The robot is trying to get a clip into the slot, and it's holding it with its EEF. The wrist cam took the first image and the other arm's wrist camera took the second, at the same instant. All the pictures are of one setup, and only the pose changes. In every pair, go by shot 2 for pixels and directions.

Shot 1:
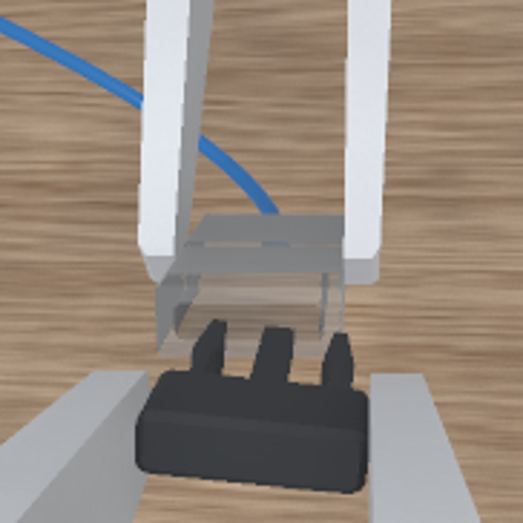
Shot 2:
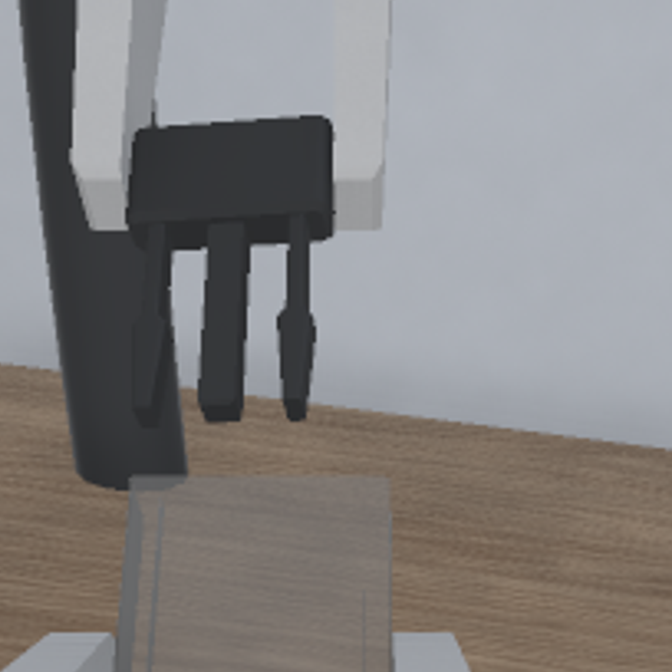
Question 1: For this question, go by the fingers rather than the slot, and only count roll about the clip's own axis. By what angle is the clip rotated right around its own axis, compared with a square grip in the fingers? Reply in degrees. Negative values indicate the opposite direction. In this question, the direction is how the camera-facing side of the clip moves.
-5.7

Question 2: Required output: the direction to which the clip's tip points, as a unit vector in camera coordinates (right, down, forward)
[0.00, 0.91, -0.42]

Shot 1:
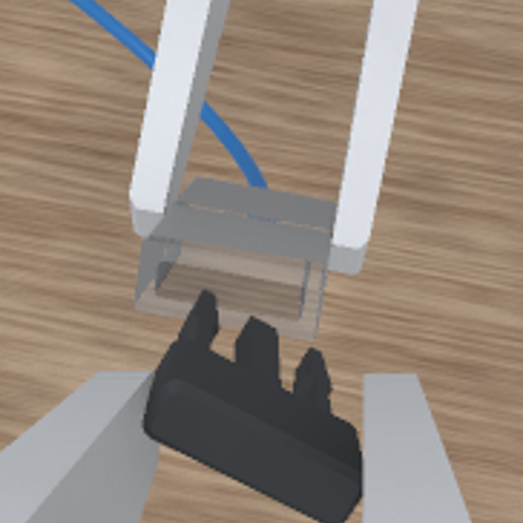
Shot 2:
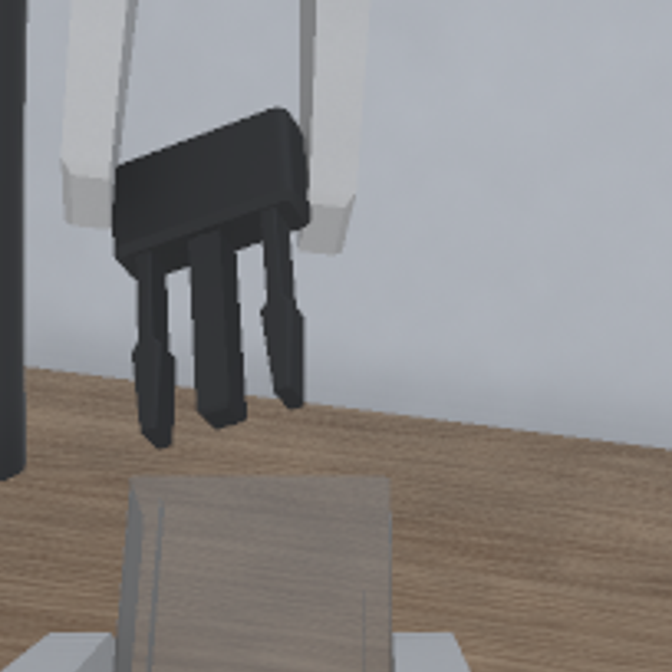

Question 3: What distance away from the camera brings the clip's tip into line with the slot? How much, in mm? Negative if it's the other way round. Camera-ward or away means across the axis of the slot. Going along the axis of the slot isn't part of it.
-2.6

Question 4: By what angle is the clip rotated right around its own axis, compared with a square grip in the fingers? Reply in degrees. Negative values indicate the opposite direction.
-30.9

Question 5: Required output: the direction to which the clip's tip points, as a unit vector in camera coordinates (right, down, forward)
[0.10, 0.90, -0.43]

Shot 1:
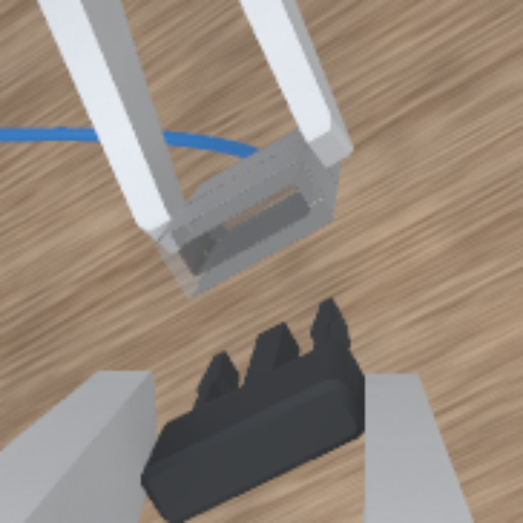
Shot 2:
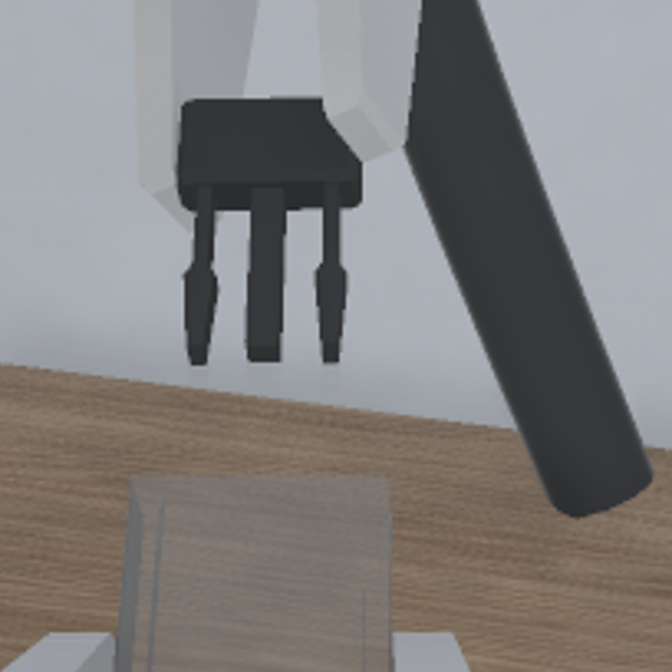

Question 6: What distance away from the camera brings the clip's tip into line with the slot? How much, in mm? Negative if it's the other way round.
-12.7

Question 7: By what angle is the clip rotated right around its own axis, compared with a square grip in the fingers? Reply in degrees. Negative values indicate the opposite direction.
28.1

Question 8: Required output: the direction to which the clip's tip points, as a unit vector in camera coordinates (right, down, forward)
[0.00, 0.90, -0.43]

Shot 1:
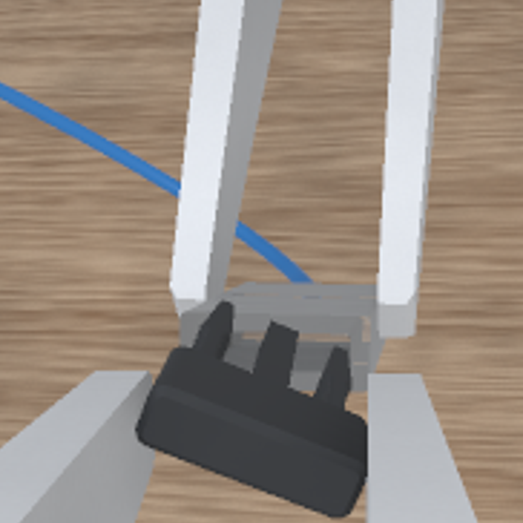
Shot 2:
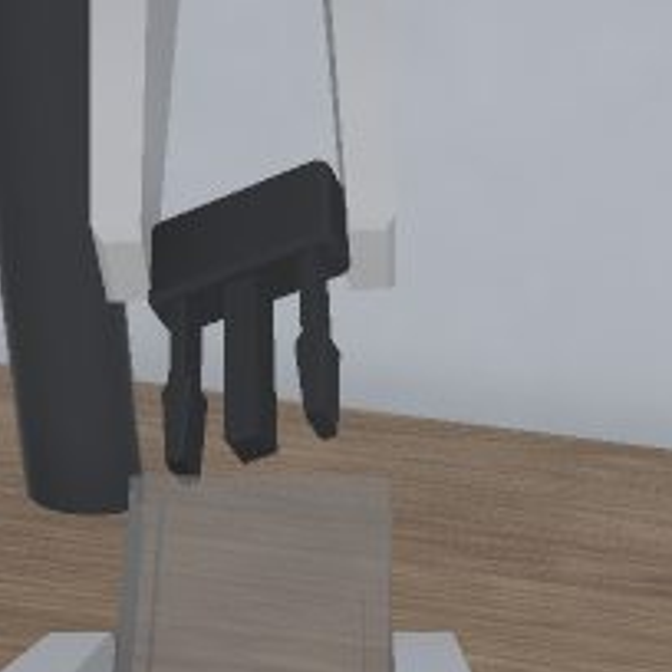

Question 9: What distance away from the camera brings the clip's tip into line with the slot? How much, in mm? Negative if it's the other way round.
2.5

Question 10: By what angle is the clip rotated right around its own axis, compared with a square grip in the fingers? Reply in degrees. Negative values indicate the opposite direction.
-22.6

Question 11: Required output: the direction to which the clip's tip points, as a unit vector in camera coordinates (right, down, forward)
[0.06, 0.81, -0.58]

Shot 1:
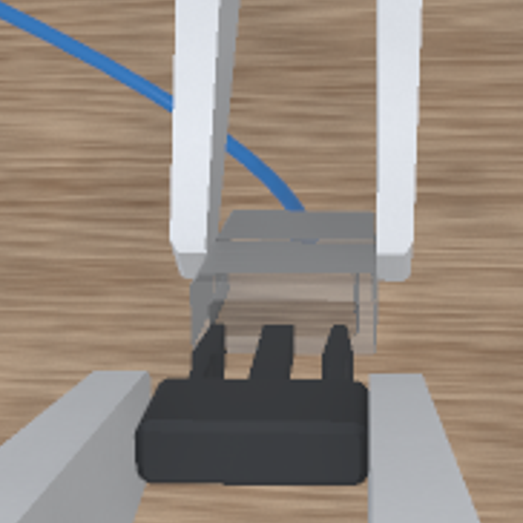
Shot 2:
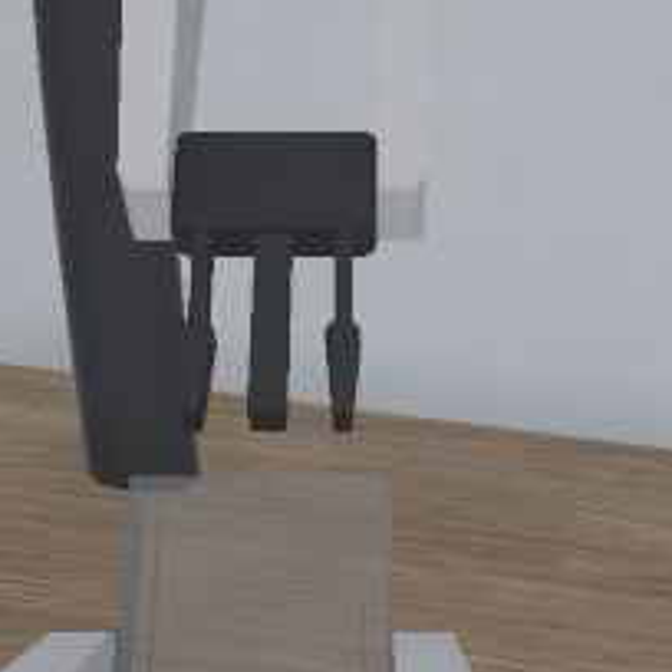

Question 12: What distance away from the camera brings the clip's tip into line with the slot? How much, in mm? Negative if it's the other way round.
0.0

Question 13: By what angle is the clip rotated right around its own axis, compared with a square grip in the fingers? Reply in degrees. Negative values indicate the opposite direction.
0.0

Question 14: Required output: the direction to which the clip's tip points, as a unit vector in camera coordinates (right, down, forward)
[0.00, 0.90, -0.43]
